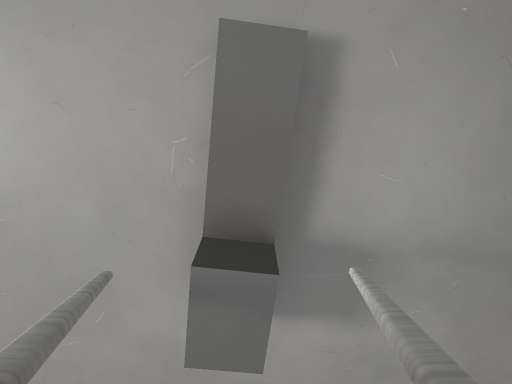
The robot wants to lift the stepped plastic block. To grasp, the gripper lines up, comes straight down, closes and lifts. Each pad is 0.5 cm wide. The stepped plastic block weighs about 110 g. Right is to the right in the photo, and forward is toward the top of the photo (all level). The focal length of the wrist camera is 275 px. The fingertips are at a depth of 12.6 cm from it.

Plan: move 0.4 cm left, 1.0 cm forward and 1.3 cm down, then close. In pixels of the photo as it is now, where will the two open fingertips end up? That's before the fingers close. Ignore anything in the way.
(113, 240) and (333, 237)

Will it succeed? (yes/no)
no
